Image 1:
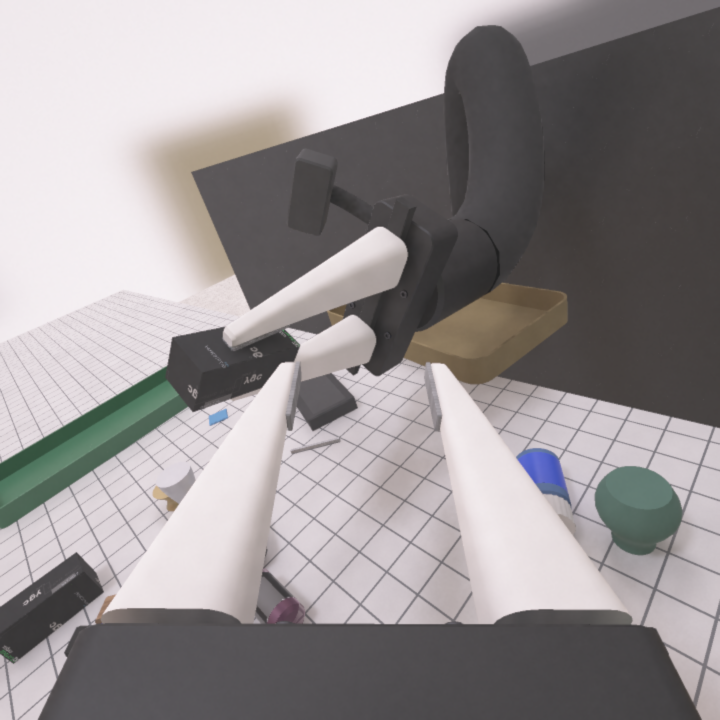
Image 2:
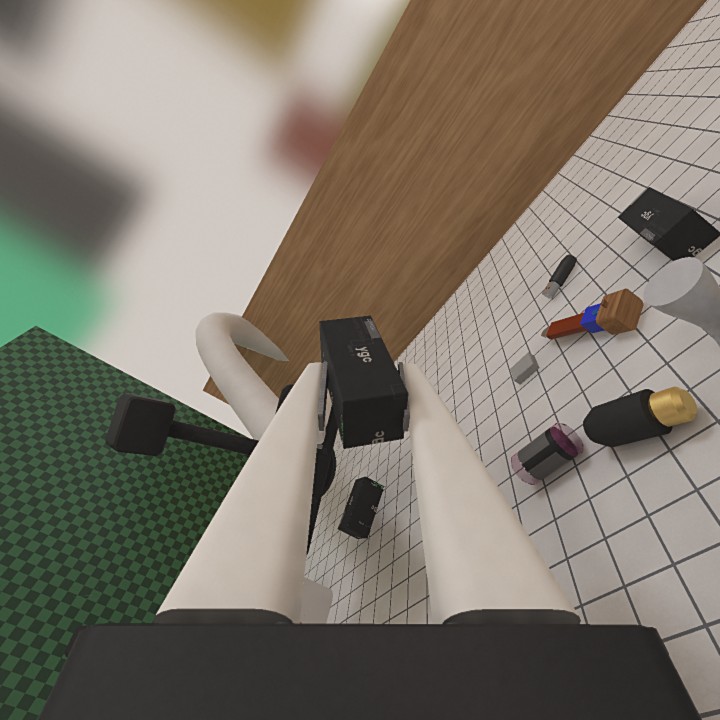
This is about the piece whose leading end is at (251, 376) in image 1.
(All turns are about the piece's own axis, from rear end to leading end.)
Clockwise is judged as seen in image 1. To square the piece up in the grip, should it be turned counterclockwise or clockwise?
Counterclockwise

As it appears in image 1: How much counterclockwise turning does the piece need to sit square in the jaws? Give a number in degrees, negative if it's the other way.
12.8

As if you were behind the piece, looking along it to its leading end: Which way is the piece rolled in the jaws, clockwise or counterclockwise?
Counterclockwise

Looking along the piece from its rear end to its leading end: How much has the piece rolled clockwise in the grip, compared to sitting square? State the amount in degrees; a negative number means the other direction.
-12.8
